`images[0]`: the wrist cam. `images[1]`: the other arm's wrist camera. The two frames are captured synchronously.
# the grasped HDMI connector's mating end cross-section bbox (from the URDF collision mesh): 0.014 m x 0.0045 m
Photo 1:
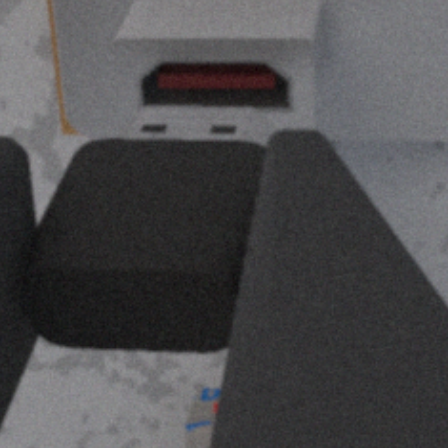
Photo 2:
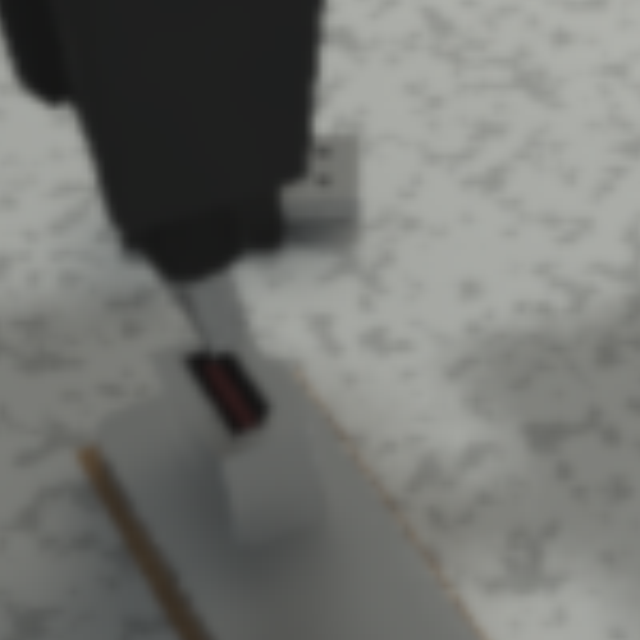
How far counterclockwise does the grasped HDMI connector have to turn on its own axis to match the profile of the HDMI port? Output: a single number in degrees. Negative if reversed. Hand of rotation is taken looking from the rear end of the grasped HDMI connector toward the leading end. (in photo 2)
-1
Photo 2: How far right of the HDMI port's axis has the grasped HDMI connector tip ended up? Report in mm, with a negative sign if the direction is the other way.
0.0
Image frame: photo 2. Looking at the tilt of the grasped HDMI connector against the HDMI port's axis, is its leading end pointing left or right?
Right
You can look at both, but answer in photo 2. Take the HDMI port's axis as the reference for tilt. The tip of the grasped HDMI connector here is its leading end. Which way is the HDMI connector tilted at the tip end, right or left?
Right
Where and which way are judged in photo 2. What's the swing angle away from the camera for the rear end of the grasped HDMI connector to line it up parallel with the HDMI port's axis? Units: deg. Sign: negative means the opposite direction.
-2
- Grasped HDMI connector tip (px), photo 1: (200, 127)
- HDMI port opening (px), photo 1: (214, 85)
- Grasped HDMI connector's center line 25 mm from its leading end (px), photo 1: (138, 292)
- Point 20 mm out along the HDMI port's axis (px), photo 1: (181, 182)
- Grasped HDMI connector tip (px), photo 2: (209, 310)
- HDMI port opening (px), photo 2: (229, 388)
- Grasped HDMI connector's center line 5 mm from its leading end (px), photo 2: (193, 266)
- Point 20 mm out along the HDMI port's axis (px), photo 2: (185, 213)
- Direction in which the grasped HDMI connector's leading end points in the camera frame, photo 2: [0.20, 0.69, 0.70]
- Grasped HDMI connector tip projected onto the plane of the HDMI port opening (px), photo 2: (228, 388)
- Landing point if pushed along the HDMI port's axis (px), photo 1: (214, 85)
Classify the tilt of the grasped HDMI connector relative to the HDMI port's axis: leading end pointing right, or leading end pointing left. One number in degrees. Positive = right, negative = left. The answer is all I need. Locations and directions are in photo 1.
1
